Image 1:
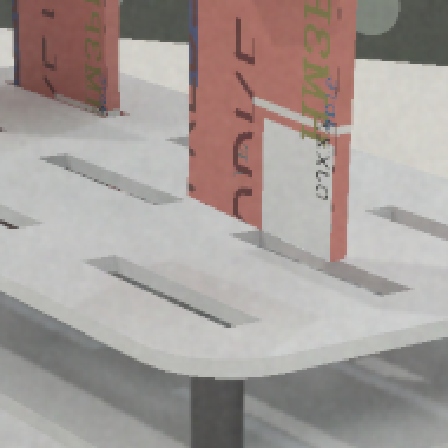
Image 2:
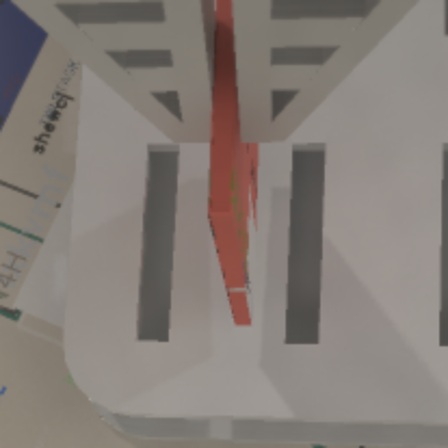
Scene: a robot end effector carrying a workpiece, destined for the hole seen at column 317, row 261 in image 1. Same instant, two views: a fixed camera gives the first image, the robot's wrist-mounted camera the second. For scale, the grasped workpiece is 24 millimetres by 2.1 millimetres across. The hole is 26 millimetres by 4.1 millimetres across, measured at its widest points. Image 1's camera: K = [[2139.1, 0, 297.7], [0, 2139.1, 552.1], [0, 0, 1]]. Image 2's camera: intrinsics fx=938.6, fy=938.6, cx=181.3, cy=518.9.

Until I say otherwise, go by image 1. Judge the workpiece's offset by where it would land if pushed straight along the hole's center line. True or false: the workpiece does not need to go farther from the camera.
False

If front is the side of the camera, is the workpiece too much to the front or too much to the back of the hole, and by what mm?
Too much to the front, 4.4 mm.

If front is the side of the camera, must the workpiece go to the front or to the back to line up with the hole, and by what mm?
To the back, 4.4 mm.

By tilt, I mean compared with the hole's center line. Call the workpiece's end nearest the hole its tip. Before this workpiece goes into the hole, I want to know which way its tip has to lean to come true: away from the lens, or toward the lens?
Toward the lens

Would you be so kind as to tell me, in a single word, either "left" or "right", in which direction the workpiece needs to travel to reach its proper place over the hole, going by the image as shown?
right
